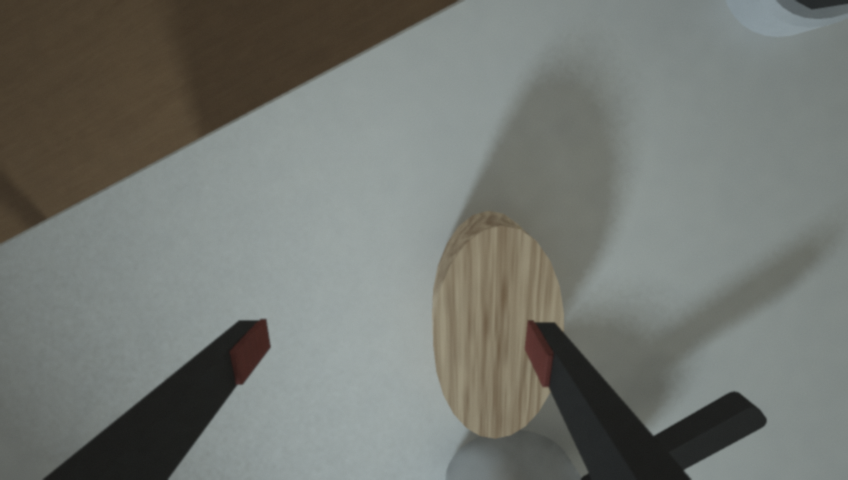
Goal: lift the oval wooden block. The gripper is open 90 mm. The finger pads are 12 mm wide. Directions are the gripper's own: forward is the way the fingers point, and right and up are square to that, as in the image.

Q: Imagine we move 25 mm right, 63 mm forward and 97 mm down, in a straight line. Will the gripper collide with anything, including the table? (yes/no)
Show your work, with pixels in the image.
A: Path of the gripper's tip: (397, 333) to (448, 410)
Height above the table: 125 mm to 61 mm
Nothing is in the way.
Answer: no

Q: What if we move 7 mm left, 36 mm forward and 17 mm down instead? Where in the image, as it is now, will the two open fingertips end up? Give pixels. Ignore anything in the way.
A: (295, 320) and (485, 321)

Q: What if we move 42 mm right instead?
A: (389, 333) and (647, 334)

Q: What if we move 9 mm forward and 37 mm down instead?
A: (291, 398) and (510, 399)

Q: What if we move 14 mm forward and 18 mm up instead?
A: (279, 271) and (519, 272)

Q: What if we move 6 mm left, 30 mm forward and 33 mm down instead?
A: (295, 357) and (487, 358)

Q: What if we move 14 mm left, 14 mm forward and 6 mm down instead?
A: (252, 326) and (478, 327)

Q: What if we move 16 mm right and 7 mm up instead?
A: (312, 316) and (573, 317)

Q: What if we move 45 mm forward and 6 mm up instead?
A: (311, 267) and (499, 268)
